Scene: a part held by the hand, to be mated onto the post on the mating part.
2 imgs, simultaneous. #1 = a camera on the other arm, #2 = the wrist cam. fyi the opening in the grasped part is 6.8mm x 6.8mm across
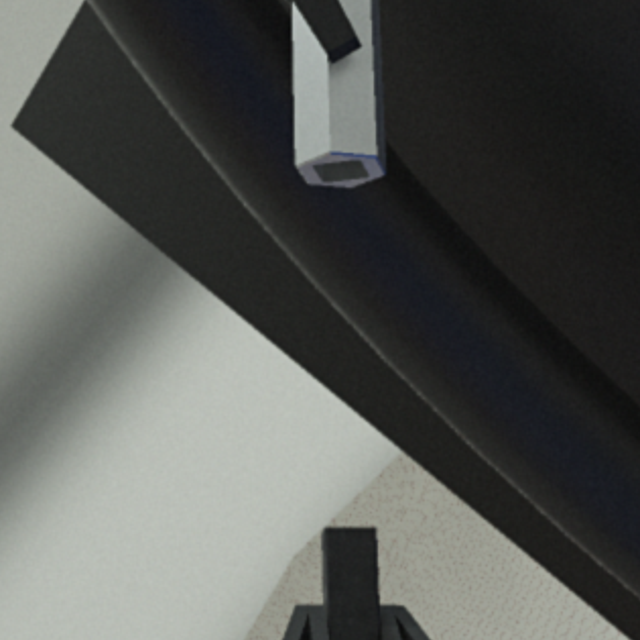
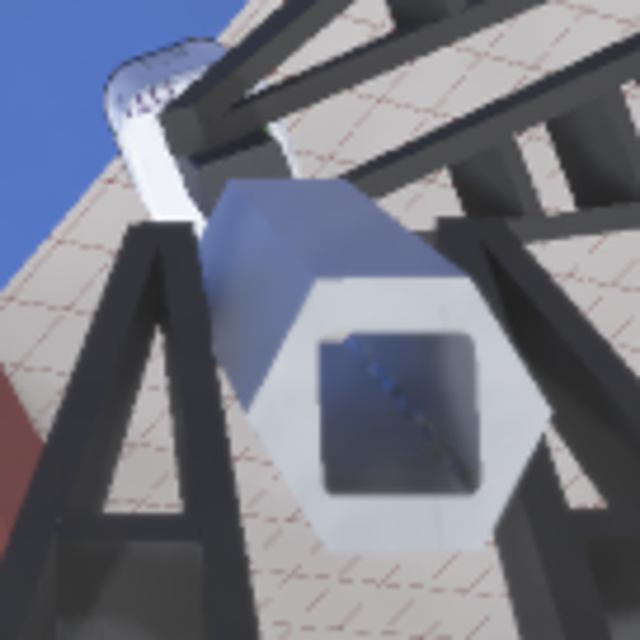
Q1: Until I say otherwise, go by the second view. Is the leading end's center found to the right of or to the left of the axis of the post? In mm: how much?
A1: 2.2 mm left
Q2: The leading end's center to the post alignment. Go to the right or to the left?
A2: Right
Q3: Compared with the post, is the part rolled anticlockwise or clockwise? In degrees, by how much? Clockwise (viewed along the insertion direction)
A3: 18° clockwise
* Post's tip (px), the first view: [348, 530]
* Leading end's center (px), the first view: [341, 171]
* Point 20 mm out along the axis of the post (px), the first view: [343, 372]
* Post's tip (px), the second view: [253, 196]
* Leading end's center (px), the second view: [289, 279]
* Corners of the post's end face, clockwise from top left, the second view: [196, 168], [279, 138], [311, 224], [227, 254]
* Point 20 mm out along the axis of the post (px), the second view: [280, 225]
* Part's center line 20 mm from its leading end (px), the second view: [328, 327]
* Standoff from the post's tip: 48.6 mm
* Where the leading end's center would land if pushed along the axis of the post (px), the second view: [223, 197]
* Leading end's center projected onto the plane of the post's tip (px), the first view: [352, 533]
